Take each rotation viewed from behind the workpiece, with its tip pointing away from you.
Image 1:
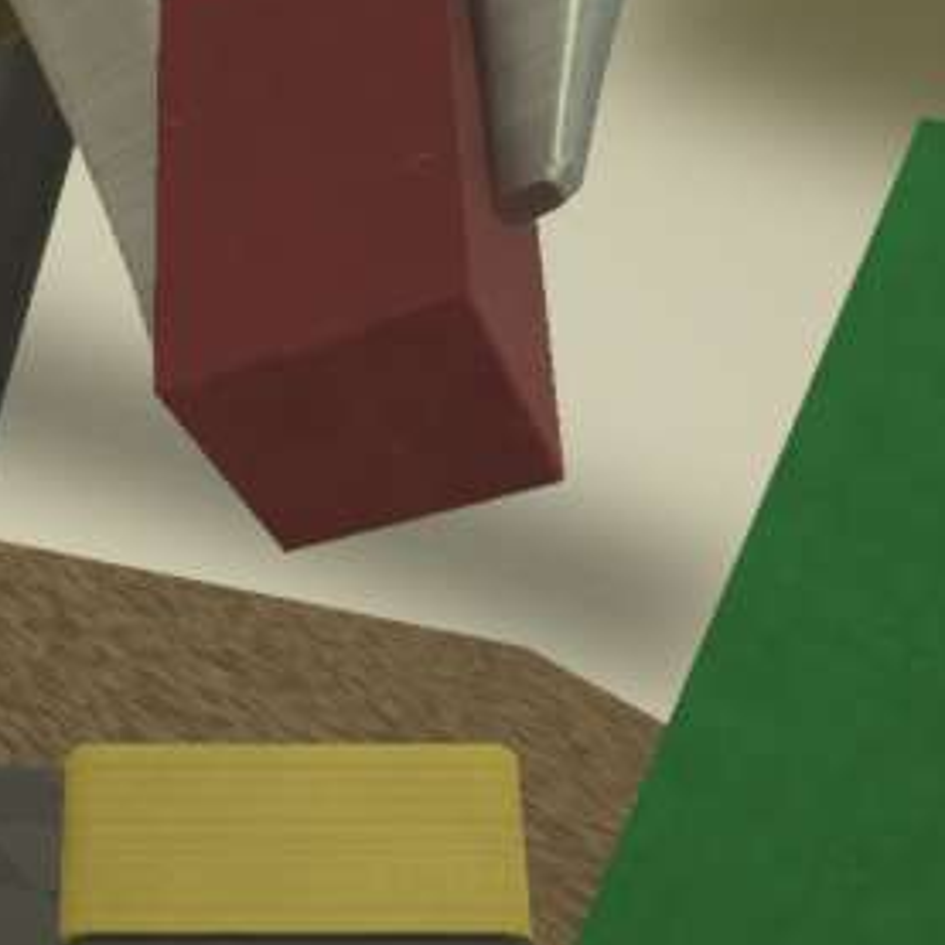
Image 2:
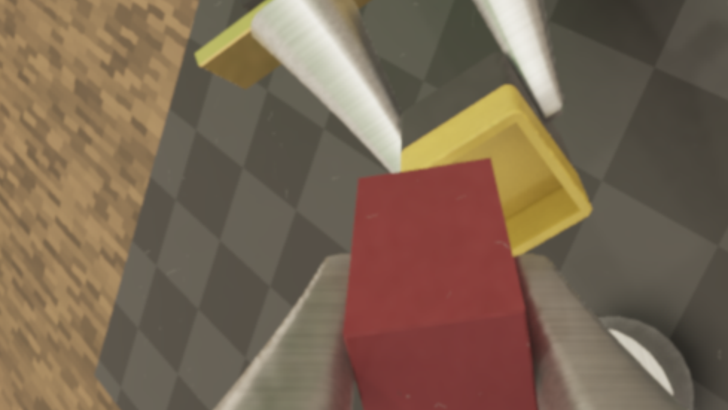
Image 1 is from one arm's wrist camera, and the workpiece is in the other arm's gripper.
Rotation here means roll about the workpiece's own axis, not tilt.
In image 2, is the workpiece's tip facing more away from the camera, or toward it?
Away

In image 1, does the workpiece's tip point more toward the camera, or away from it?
Toward

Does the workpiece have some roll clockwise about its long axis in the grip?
No

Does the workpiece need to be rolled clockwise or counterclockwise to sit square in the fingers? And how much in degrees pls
Clockwise, 10°
